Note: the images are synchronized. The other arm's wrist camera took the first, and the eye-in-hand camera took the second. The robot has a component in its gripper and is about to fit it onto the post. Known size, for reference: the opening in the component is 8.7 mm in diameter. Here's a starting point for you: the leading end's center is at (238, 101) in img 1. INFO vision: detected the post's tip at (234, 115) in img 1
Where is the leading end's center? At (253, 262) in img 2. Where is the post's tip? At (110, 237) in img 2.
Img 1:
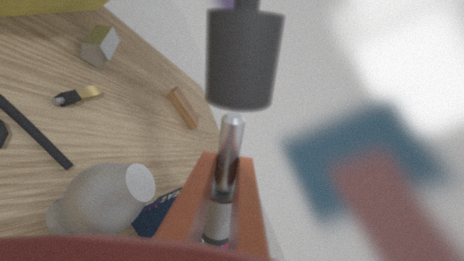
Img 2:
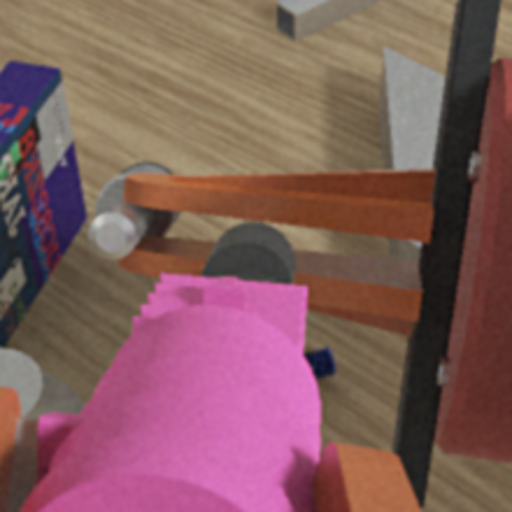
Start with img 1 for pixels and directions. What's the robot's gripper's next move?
Swing the component's rear end 4° right and 3° toward the camera, pivoting on its leading end. Shift the component 23.7 mm away from the camera. Then slide it straight on.
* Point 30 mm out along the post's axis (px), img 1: (250, 9)
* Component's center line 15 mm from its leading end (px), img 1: (245, 13)
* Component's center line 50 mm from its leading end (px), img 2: (220, 374)
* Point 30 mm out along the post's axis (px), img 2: (79, 270)
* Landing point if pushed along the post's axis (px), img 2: (253, 248)
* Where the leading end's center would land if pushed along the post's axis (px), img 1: (229, 157)
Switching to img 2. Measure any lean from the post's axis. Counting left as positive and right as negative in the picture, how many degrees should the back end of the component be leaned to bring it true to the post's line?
-4°
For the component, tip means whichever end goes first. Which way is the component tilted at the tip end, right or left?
Right
